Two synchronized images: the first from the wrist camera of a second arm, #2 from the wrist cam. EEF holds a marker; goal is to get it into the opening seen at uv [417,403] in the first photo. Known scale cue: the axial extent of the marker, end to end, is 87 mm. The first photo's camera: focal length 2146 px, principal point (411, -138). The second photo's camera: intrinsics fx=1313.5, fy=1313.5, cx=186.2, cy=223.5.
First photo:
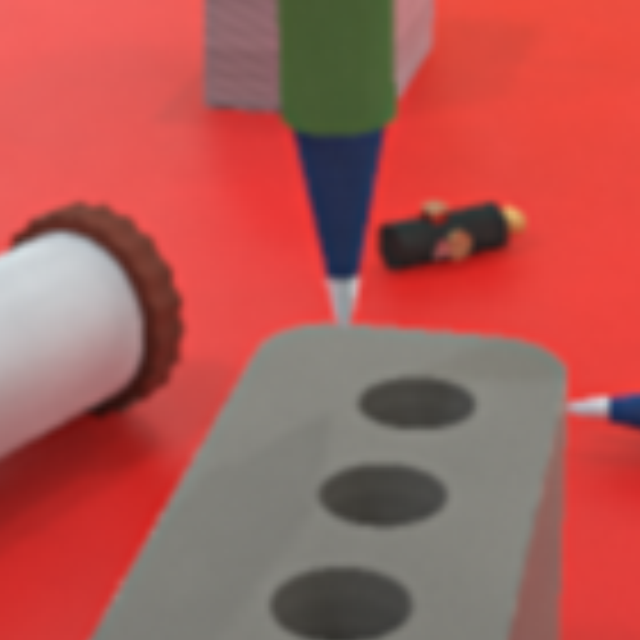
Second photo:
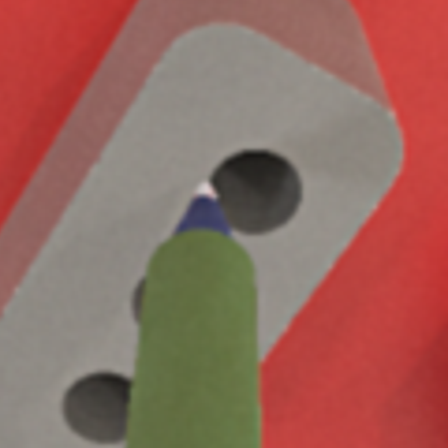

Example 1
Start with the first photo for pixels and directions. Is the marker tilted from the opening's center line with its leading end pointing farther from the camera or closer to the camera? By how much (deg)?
Farther, 1 degree

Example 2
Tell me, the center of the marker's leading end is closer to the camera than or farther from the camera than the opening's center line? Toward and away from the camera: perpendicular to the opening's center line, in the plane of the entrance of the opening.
Farther

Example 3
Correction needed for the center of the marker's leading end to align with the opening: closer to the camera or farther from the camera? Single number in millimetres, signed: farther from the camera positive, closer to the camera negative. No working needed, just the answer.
-2.1

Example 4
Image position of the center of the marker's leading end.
(343, 325)

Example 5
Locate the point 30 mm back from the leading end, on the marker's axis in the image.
(337, 77)

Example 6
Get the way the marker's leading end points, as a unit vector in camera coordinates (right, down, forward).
[0.02, 0.98, 0.21]

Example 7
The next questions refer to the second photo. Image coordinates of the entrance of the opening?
(254, 192)

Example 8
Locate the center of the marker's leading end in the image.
(205, 186)

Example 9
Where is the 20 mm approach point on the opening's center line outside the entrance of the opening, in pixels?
(261, 259)

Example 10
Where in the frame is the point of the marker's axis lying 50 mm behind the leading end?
(195, 396)

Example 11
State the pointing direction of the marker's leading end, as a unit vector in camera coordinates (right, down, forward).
[0.03, -0.45, 0.89]

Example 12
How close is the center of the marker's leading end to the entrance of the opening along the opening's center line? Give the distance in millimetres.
8.5 mm

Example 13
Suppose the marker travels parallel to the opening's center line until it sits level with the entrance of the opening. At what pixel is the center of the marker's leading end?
(204, 160)

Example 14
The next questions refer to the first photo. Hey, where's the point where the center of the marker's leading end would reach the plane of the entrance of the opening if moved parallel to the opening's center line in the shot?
(343, 394)

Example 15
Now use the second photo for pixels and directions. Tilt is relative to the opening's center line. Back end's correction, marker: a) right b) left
a
